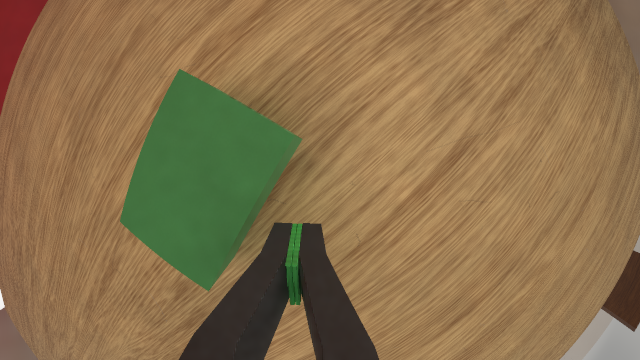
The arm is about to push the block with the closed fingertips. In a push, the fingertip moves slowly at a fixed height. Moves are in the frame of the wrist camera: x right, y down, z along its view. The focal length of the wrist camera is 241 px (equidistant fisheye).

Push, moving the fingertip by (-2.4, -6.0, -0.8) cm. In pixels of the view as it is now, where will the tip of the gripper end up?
(244, 111)

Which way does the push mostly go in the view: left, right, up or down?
up

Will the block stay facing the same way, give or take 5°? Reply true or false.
false

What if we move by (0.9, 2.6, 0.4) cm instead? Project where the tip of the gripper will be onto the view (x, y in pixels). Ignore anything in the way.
(317, 290)

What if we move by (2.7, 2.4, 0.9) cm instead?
(351, 281)

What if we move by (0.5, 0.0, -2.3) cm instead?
(305, 259)
